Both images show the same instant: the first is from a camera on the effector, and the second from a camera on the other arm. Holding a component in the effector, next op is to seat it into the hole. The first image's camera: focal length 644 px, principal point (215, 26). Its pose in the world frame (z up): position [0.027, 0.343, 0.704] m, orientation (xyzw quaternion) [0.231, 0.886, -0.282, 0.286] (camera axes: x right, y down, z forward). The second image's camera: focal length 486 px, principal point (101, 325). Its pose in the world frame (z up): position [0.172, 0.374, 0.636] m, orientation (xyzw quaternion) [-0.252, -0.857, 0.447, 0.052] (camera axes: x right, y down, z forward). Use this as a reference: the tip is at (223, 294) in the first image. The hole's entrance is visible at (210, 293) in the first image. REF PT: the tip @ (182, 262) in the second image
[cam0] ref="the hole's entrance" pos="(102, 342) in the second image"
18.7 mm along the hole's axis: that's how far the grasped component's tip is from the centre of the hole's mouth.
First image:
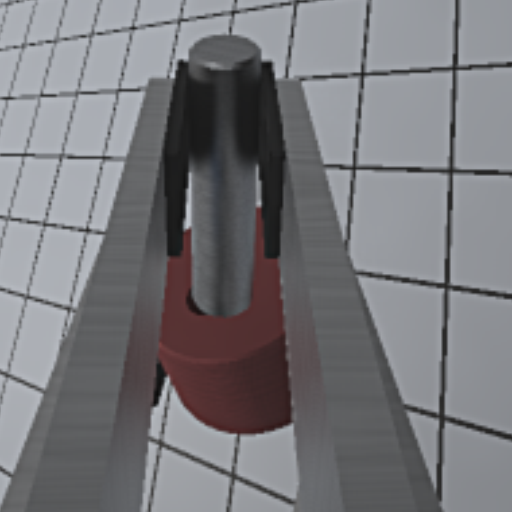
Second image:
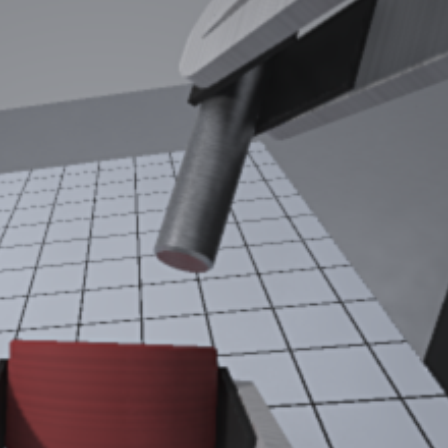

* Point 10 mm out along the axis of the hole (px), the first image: (199, 266)
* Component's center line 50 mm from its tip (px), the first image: (224, 108)
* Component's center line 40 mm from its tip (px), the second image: (230, 106)
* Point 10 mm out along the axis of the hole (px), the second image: (104, 303)
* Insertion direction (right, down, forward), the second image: [-0.04, 1.00, -0.03]
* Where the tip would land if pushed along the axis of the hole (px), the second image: (179, 345)
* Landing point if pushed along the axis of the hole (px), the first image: (245, 350)

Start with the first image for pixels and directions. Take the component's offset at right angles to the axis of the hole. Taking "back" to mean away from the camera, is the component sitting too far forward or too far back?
too far forward

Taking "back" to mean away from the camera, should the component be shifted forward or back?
back

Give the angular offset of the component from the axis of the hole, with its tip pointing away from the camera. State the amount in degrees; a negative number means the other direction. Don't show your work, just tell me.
6
